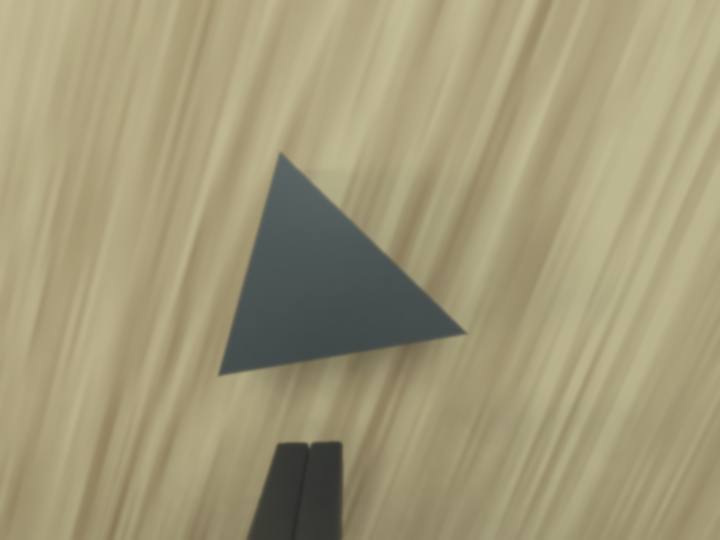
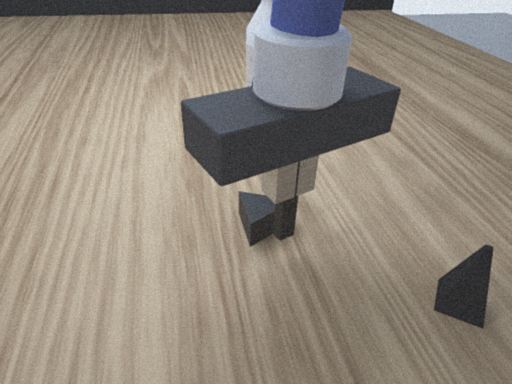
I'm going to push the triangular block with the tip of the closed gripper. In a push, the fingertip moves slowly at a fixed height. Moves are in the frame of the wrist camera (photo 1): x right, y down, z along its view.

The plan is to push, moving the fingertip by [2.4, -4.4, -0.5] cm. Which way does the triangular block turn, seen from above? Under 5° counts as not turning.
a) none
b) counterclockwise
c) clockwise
b

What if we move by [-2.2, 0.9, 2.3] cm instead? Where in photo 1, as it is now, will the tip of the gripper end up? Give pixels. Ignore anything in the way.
[249, 450]
